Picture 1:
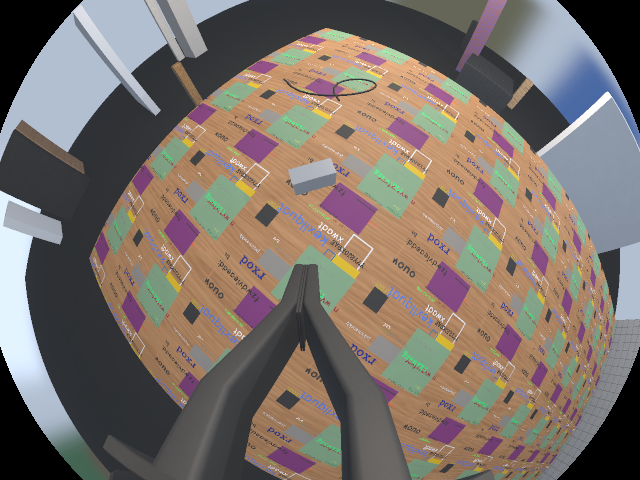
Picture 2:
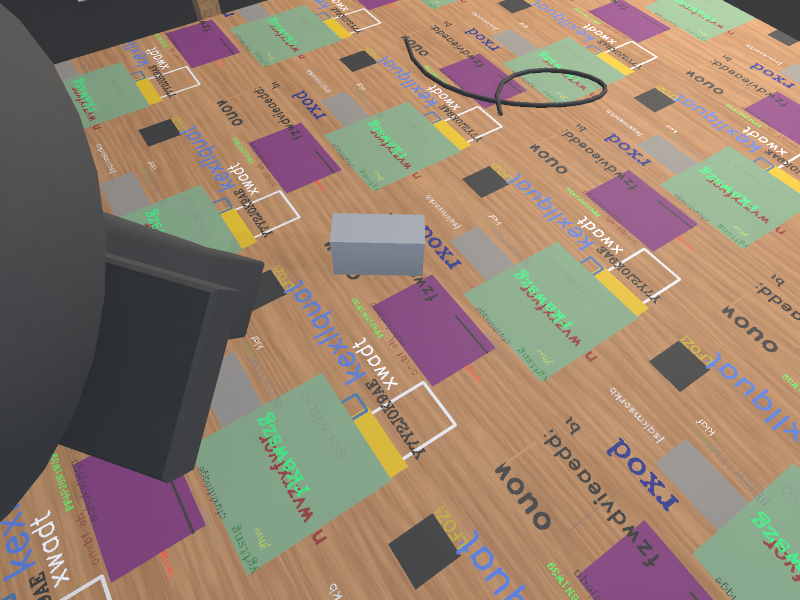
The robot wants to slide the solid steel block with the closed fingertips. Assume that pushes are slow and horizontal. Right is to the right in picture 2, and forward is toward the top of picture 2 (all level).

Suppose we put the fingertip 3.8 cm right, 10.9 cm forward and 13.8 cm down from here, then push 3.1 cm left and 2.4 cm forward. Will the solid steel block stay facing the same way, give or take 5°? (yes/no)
no
